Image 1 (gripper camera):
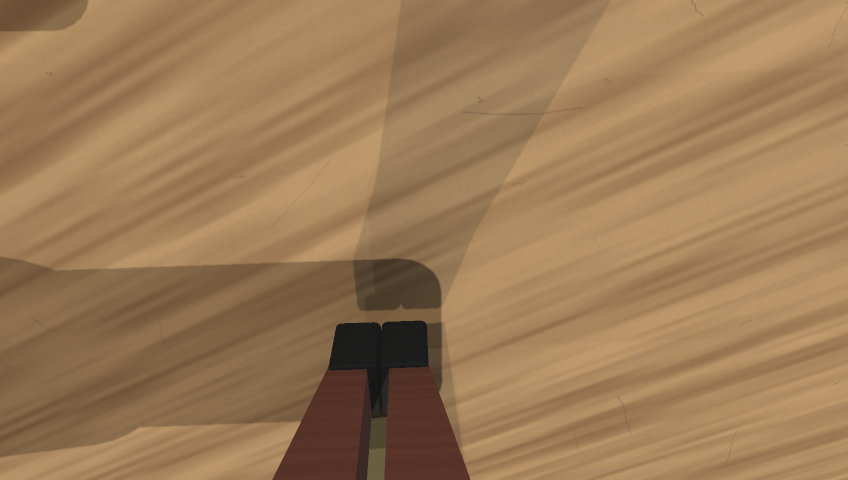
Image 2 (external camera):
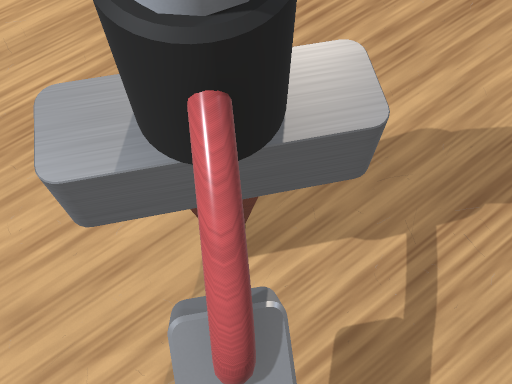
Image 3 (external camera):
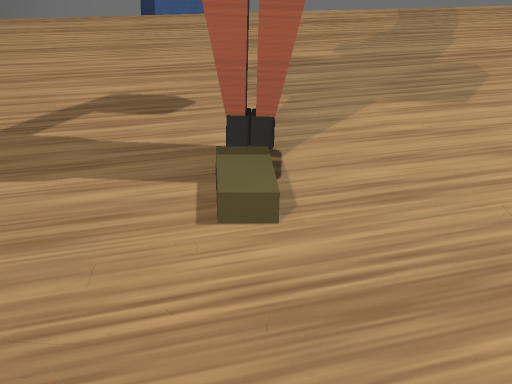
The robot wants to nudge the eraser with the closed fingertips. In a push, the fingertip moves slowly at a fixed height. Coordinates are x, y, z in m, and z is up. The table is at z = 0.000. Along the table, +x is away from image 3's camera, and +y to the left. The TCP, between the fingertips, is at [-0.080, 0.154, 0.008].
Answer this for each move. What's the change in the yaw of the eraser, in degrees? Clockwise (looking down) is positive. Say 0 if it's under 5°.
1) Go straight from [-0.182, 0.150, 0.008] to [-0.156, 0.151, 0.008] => 0
